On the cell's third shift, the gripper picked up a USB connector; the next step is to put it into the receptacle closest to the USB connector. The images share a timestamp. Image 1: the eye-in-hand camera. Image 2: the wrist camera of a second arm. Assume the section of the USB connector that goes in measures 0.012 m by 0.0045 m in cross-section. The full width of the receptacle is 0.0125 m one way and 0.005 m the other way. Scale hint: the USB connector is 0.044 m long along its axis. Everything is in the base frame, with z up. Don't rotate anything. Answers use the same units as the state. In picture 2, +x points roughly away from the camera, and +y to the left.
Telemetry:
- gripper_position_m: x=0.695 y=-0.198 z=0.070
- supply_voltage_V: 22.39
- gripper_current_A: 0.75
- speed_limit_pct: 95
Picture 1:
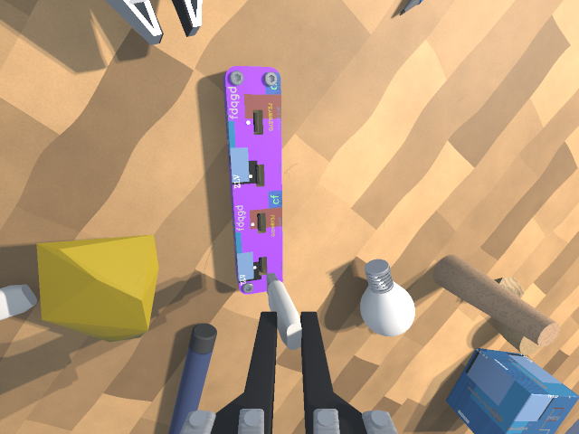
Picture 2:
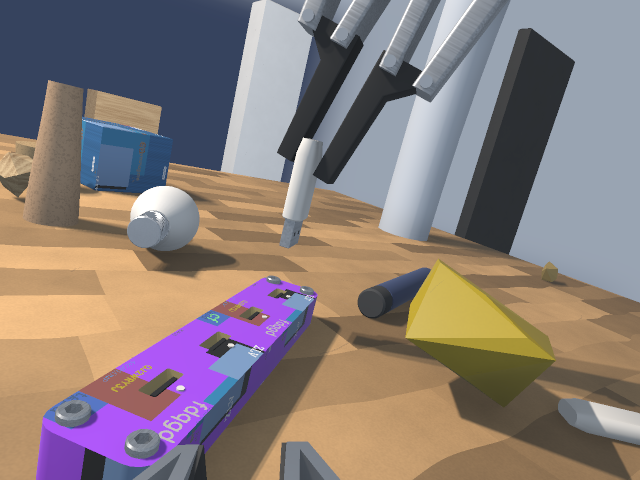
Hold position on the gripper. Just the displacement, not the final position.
x=0.000 y=0.000 z=0.000
